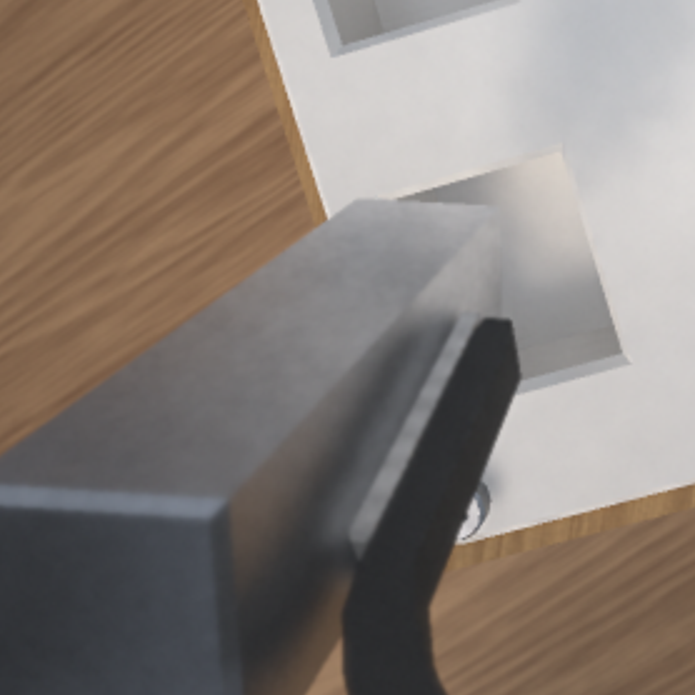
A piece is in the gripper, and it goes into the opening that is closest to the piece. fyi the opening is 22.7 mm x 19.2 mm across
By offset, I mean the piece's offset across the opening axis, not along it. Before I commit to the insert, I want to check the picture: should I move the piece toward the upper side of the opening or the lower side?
Move it toward the lower side in the picture.

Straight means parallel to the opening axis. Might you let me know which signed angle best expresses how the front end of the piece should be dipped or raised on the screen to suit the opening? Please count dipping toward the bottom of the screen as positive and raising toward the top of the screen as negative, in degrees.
+6°

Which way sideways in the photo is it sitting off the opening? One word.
left

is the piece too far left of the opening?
yes

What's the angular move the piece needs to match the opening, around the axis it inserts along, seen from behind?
19 degrees counterclockwise
